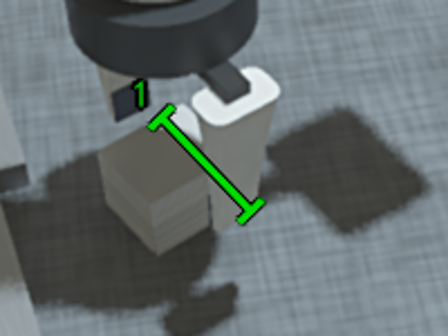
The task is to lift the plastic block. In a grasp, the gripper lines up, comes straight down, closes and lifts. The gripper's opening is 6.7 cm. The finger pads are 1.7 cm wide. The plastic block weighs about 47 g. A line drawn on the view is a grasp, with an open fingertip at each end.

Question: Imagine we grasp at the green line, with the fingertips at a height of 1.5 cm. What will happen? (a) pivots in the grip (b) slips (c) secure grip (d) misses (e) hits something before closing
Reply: c
